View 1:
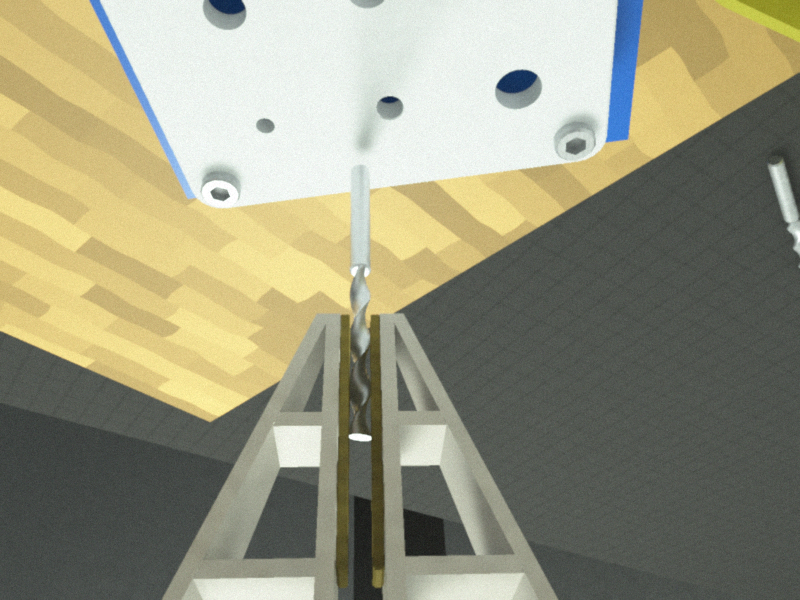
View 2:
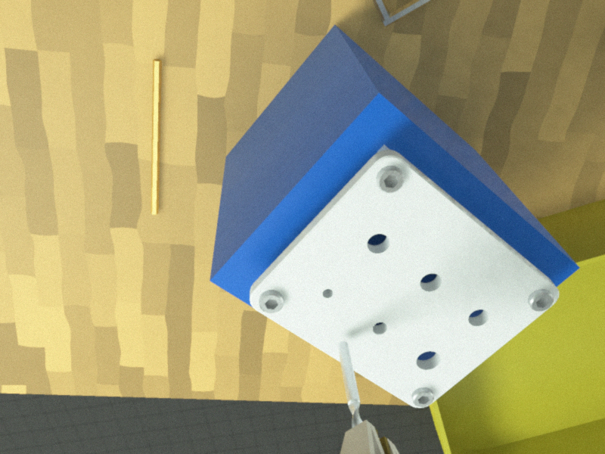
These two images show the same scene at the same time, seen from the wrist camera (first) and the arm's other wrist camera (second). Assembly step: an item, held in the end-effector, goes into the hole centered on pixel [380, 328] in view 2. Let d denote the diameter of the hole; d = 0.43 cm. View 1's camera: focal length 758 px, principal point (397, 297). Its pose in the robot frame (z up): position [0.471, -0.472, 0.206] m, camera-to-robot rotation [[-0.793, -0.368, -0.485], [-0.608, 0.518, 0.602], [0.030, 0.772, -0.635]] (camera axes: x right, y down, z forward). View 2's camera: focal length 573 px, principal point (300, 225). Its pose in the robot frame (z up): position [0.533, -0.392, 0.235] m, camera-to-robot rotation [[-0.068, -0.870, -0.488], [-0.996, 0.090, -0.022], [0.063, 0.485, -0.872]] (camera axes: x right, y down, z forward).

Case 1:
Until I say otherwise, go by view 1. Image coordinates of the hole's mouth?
(389, 108)
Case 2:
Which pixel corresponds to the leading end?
(360, 170)
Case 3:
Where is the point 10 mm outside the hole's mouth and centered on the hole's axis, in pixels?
(391, 149)
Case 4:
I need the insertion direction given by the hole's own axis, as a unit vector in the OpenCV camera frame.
[-0.03, -0.77, 0.63]
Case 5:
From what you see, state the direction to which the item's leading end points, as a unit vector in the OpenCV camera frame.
[-0.03, -0.77, 0.63]
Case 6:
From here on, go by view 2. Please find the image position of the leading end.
(342, 344)
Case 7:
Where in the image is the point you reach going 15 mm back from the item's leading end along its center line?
(350, 383)
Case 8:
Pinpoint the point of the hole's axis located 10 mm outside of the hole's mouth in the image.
(387, 352)
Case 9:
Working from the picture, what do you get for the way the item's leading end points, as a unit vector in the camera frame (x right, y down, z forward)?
[-0.06, -0.49, 0.87]
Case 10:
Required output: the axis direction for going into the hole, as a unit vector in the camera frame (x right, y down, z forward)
[-0.06, -0.48, 0.87]
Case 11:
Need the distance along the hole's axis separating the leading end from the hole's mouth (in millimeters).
2.8
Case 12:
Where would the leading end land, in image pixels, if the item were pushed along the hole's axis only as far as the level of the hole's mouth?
(341, 338)
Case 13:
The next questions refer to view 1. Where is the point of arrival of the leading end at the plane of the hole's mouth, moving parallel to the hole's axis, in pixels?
(360, 159)
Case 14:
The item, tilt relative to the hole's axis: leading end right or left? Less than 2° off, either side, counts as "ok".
ok
